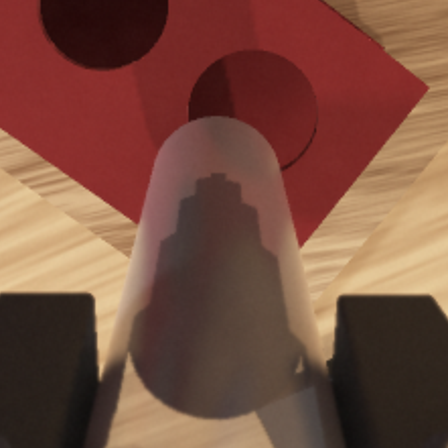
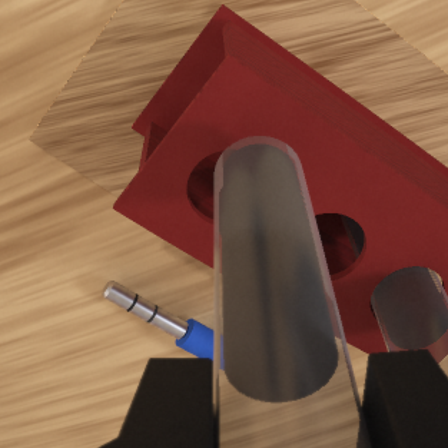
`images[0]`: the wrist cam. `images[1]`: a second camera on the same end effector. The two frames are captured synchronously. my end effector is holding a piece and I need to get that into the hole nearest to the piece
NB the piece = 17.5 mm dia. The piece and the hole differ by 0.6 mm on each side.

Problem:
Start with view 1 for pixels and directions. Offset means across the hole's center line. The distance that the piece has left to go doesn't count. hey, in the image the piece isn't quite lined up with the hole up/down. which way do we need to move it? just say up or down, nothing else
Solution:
up
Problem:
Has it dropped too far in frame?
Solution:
Yes
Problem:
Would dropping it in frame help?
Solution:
No
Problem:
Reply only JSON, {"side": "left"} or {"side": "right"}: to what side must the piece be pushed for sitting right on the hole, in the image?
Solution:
{"side": "right"}
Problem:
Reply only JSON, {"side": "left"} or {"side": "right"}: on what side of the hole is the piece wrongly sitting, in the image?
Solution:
{"side": "left"}
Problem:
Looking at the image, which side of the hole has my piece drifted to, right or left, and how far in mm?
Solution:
Left, 5.0 mm
